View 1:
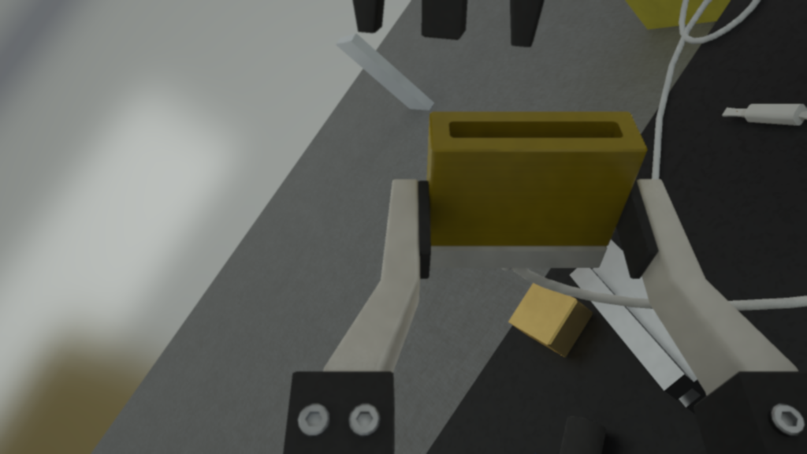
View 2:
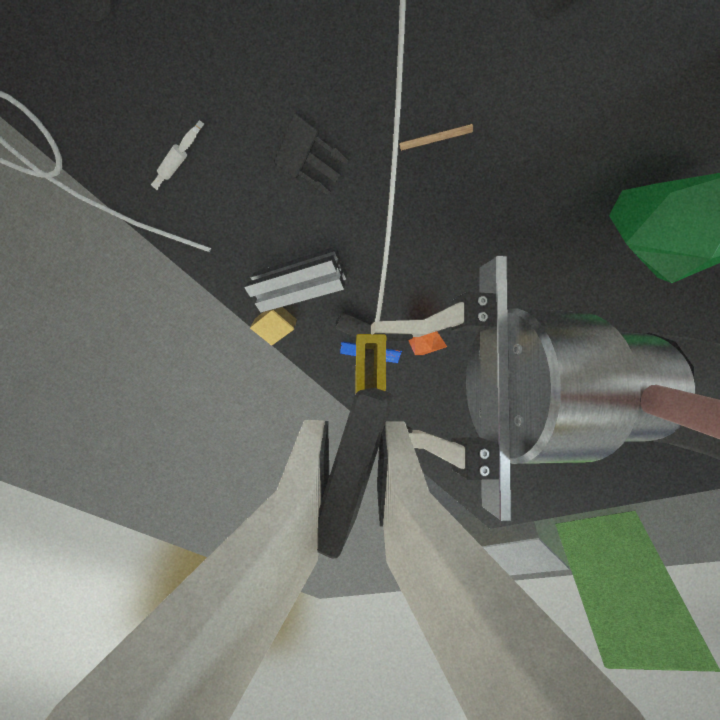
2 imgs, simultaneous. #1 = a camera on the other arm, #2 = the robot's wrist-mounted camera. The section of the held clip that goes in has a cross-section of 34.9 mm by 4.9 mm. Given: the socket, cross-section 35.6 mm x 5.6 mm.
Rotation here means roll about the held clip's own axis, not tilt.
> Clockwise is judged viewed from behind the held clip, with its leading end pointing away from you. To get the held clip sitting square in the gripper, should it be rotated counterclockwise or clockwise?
counterclockwise
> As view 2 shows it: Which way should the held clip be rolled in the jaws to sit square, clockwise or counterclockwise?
counterclockwise
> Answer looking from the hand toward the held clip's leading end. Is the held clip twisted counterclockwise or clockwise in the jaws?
clockwise
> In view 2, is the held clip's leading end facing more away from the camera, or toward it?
away
